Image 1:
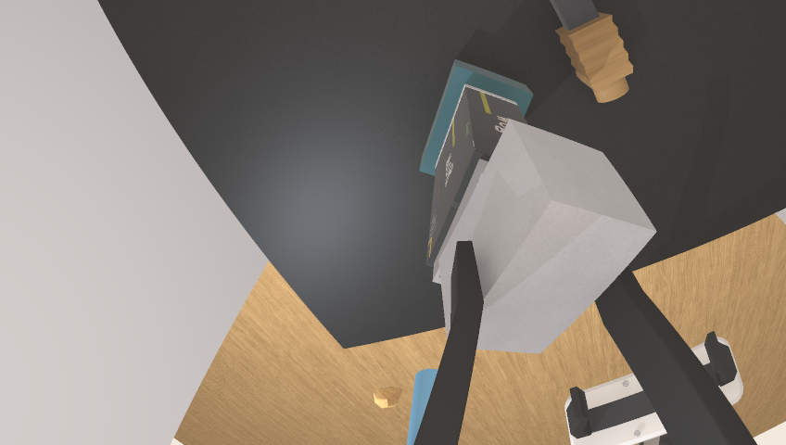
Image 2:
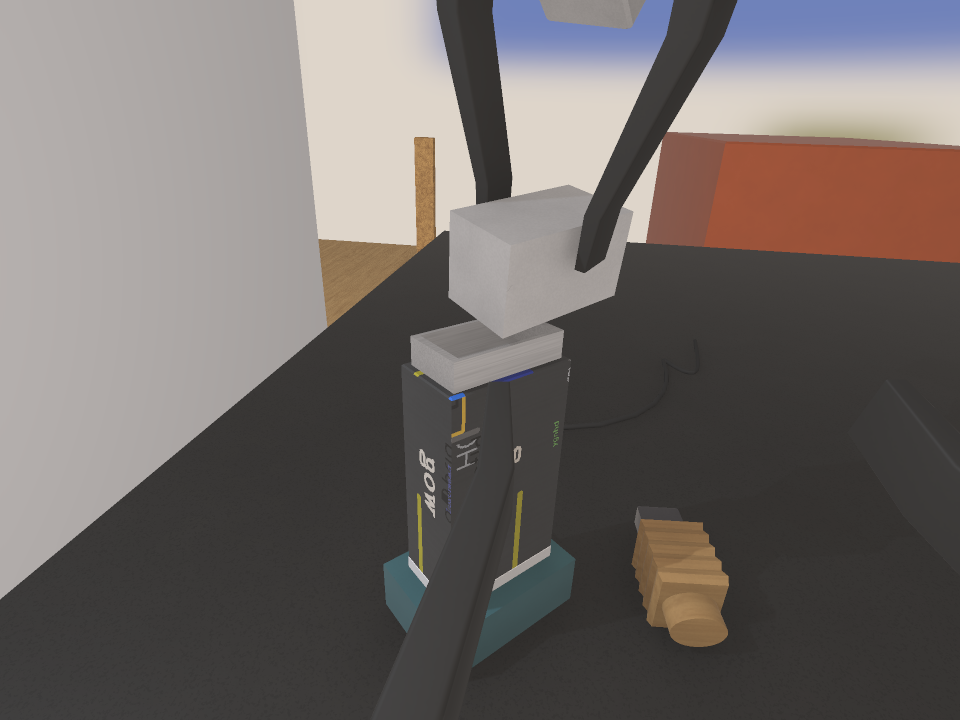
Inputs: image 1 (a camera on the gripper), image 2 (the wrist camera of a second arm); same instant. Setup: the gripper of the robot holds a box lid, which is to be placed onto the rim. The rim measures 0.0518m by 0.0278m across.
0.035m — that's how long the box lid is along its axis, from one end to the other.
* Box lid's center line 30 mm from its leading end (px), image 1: (541, 282)
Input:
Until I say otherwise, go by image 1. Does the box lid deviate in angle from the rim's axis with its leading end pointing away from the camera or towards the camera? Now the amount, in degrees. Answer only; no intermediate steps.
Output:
Towards, 10.4°
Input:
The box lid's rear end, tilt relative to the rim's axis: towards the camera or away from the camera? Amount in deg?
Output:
Away, 10.4°
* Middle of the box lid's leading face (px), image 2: (532, 297)
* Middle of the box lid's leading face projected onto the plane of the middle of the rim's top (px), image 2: (531, 320)
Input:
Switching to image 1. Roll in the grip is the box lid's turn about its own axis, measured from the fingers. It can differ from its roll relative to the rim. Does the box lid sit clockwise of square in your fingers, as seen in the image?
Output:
Yes
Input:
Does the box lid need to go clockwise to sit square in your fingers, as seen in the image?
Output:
No
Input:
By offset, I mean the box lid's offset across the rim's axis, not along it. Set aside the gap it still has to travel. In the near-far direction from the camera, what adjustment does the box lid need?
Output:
Move it farther from the camera.
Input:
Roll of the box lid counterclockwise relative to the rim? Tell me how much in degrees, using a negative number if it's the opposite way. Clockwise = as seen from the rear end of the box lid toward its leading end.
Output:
-0.6
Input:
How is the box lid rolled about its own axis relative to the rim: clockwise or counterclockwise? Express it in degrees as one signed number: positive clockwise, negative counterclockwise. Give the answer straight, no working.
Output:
+0.6
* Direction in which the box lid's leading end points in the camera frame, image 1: [0.00, -0.68, 0.73]
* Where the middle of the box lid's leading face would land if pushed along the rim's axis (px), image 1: (512, 194)
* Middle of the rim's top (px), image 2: (489, 333)
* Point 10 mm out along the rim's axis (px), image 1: (491, 260)
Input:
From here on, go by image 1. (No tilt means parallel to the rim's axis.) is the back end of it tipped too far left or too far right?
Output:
right
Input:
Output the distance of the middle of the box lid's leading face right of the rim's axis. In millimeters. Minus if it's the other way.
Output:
+11.4
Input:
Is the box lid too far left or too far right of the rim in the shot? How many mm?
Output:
Right, 11.4 mm
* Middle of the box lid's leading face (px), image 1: (516, 209)
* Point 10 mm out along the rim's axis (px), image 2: (490, 307)
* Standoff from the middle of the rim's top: 10.0 mm
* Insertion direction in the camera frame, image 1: [0.14, -0.56, 0.82]
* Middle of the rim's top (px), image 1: (489, 243)
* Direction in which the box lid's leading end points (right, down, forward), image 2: [-0.05, 0.80, 0.60]
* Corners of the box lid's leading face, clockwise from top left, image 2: (448, 298), (556, 263), (614, 295), (502, 339)
